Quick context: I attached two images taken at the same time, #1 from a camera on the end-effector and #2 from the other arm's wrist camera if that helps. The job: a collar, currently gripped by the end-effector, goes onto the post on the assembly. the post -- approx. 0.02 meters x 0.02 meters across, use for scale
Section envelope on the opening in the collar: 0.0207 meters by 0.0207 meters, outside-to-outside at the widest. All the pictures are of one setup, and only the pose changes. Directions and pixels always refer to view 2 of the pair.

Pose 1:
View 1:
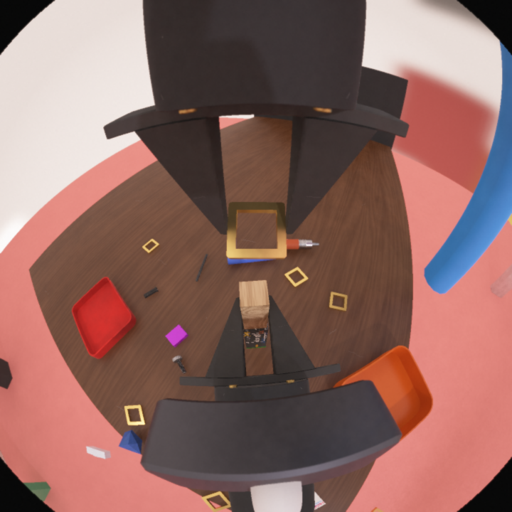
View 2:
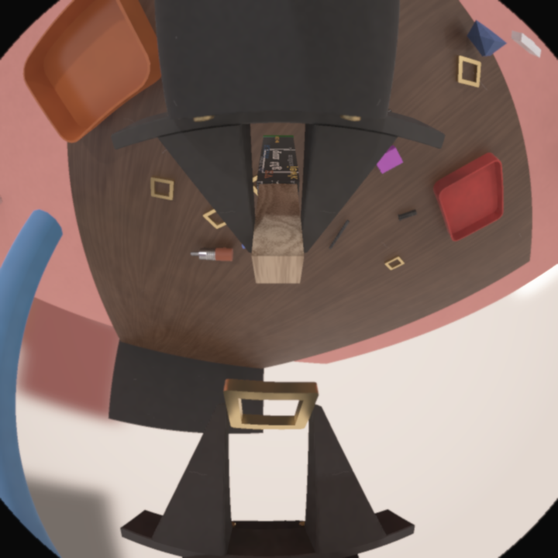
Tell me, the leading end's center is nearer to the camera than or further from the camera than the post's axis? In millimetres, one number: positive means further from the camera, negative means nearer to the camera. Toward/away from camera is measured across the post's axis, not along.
8

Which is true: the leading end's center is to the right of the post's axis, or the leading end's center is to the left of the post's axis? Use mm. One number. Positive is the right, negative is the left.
-3

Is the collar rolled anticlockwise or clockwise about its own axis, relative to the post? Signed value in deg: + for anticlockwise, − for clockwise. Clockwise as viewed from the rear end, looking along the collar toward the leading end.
-5
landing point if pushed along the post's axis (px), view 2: x=271, y=280

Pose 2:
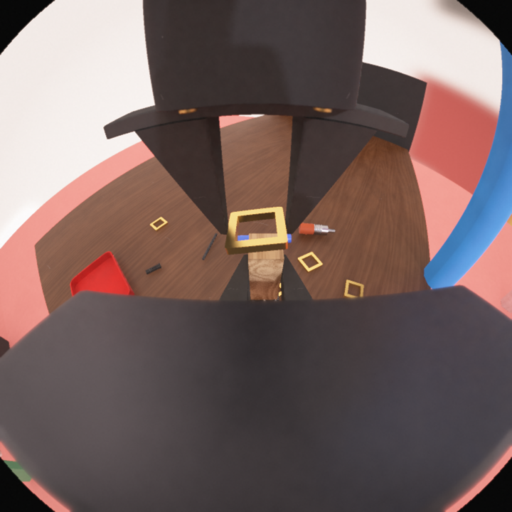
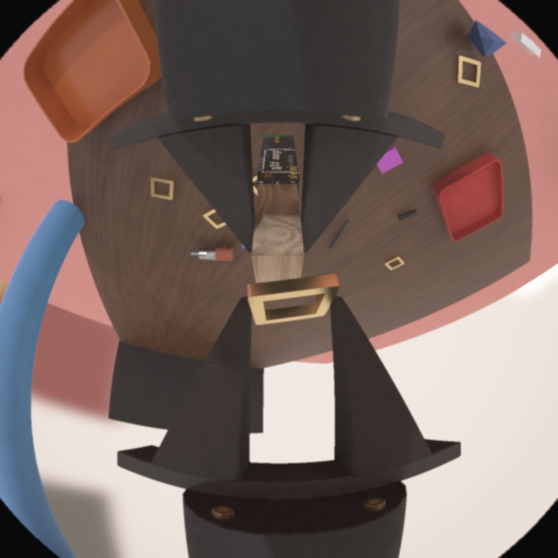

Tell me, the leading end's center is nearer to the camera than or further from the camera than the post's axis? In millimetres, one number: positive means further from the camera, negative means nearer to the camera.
-3

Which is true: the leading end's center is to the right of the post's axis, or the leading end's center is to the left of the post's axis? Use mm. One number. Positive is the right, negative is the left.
5

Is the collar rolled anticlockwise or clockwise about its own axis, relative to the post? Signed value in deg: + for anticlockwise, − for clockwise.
0
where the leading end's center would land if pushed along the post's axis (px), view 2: x=289, y=266

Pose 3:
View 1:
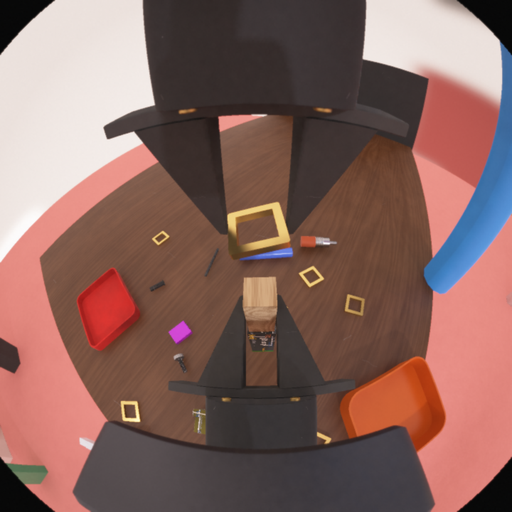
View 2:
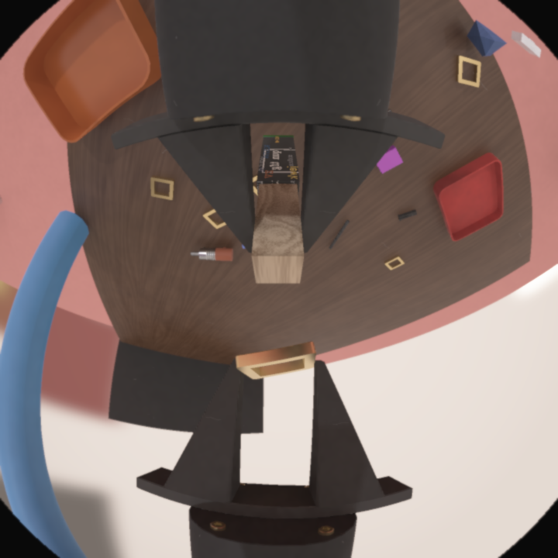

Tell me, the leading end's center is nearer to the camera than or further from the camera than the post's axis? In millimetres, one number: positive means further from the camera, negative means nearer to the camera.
17

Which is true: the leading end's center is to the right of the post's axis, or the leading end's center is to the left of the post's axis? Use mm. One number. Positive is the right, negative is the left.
0

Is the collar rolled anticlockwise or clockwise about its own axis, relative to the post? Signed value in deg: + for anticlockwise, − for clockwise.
6
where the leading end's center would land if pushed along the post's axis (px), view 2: x=278, y=290

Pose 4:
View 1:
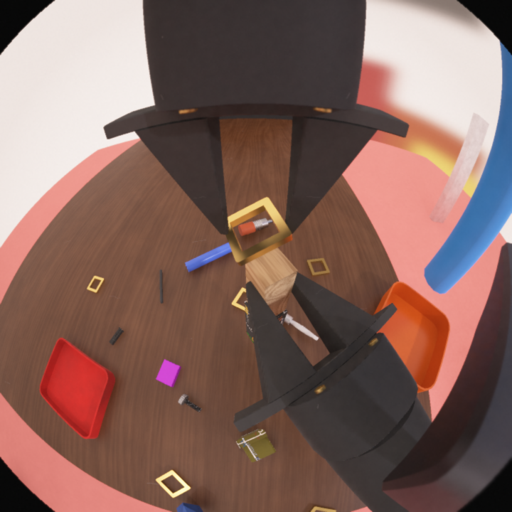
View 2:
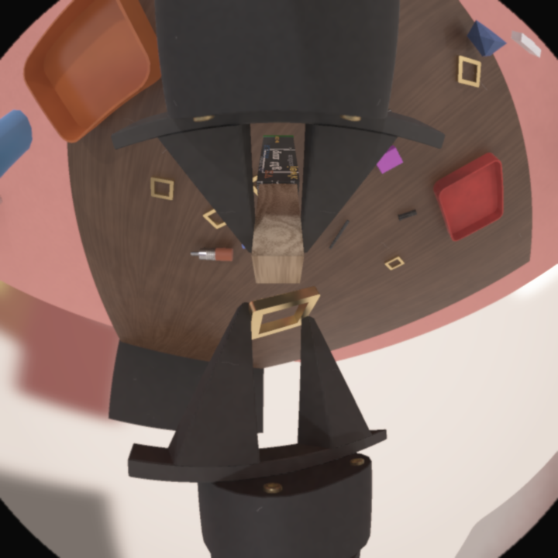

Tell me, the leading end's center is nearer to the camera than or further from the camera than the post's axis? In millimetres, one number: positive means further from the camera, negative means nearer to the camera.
15

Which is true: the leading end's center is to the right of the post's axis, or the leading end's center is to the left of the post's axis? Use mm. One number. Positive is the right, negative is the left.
0

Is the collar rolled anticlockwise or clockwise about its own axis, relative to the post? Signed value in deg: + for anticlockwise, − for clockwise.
-11
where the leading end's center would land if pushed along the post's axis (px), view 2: x=278, y=289

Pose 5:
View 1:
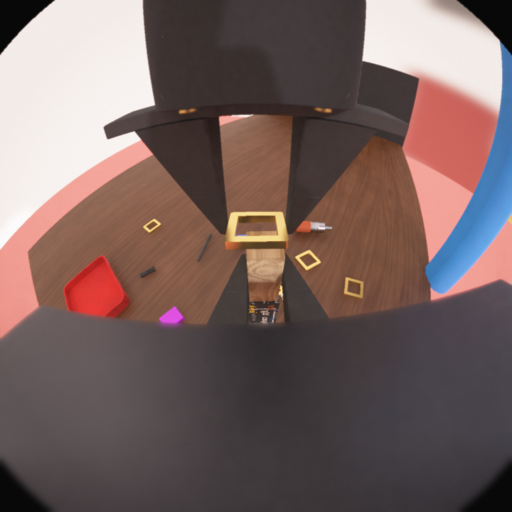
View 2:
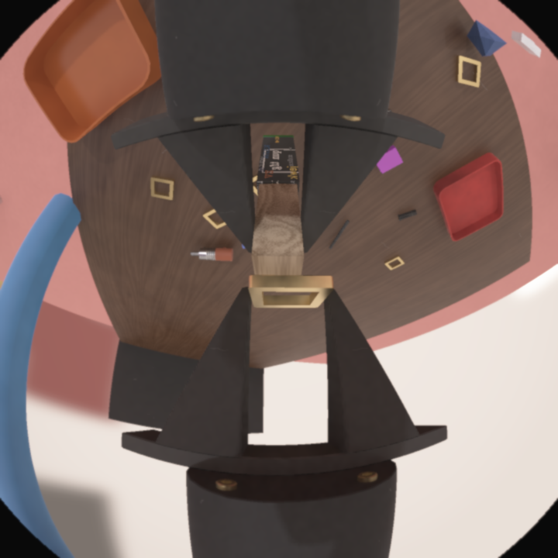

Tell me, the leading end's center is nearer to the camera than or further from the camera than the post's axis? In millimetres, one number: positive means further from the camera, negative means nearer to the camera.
1

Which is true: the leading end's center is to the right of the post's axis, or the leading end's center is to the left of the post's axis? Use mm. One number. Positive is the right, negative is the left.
4

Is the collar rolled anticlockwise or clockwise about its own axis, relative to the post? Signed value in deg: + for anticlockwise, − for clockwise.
-2
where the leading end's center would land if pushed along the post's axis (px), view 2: x=288, y=272
